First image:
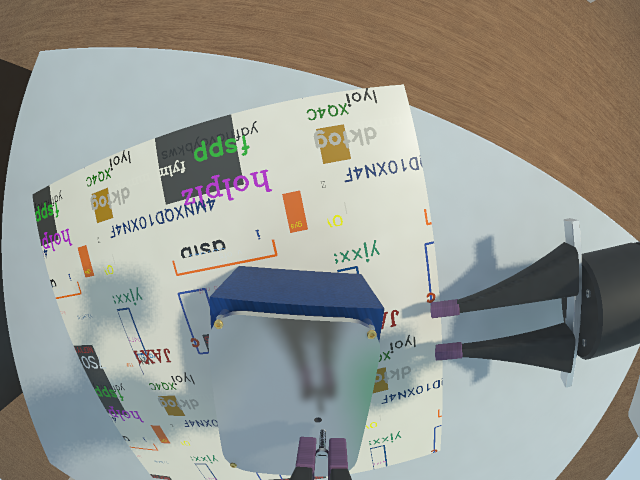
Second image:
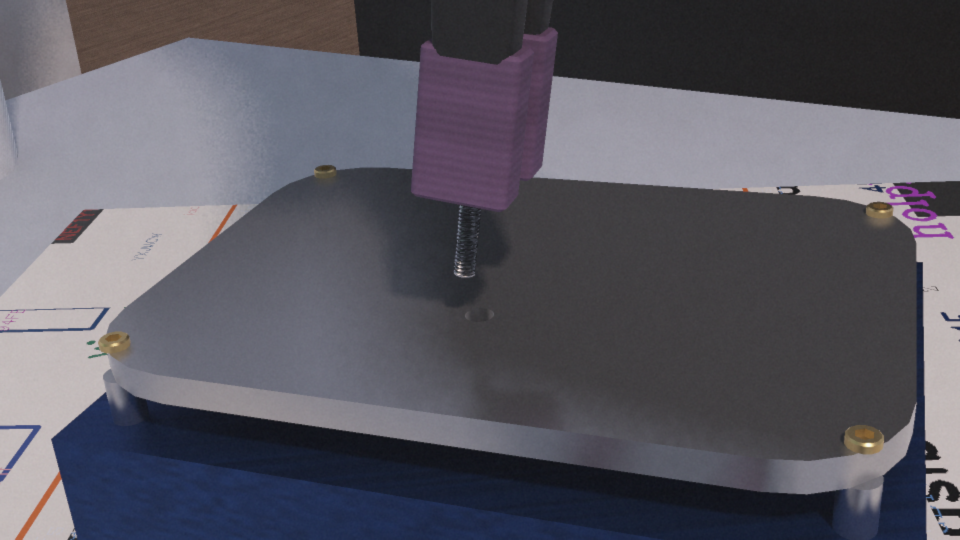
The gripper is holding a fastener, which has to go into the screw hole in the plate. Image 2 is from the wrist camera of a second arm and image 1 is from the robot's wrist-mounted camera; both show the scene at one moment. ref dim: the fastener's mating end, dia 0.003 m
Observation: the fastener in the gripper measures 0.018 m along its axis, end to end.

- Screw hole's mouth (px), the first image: (318, 420)
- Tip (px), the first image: (322, 431)
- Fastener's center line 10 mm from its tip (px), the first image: (322, 443)
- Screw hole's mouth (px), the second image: (479, 314)
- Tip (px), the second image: (464, 273)
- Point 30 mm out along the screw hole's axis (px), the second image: (465, 106)
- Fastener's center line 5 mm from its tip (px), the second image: (467, 239)
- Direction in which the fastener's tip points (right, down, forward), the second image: [-0.09, 0.91, 0.40]
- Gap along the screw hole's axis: 7.3 mm
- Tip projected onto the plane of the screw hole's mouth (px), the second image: (467, 321)
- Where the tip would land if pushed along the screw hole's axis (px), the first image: (322, 421)
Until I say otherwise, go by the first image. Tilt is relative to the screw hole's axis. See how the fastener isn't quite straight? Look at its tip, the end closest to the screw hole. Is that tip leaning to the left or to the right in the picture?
Right
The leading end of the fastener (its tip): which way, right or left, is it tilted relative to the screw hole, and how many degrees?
Right, 4°
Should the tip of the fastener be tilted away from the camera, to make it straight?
No
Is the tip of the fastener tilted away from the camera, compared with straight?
Yes
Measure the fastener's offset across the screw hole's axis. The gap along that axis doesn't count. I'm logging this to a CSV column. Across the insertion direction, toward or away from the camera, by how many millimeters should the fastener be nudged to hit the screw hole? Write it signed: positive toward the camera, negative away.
1.2
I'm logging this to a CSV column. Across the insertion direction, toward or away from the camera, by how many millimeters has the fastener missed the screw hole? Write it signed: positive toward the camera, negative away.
-1.2
